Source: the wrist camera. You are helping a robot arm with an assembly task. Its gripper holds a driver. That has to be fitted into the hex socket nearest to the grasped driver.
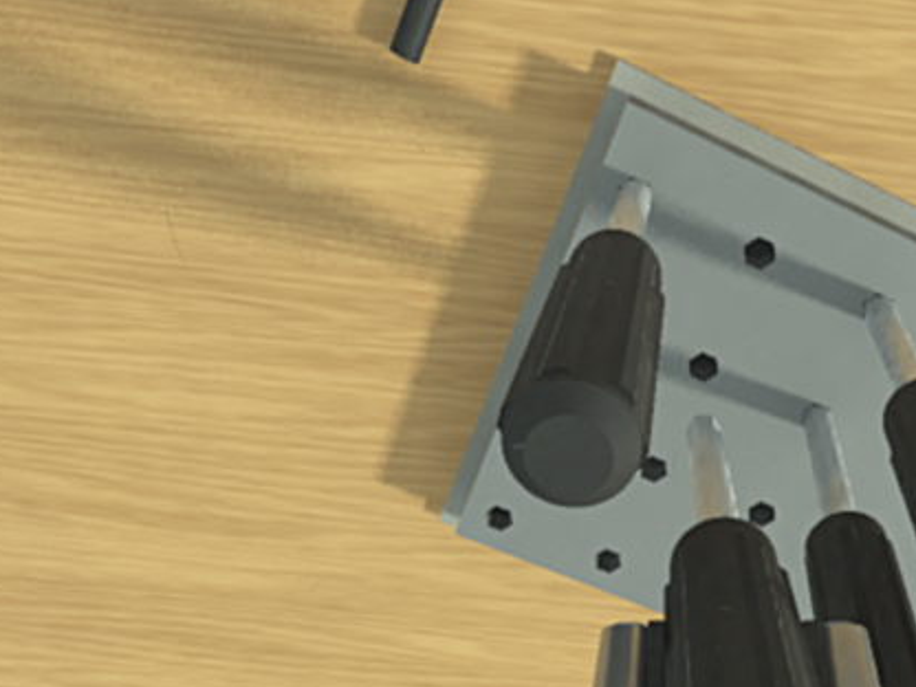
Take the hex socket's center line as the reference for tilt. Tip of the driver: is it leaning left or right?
Left.
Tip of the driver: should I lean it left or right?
Right.
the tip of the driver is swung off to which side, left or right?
left
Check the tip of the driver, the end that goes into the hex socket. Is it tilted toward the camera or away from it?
Away from it
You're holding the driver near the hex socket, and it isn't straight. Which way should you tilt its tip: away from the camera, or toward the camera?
toward
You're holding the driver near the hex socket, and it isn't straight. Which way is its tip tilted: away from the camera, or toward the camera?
away
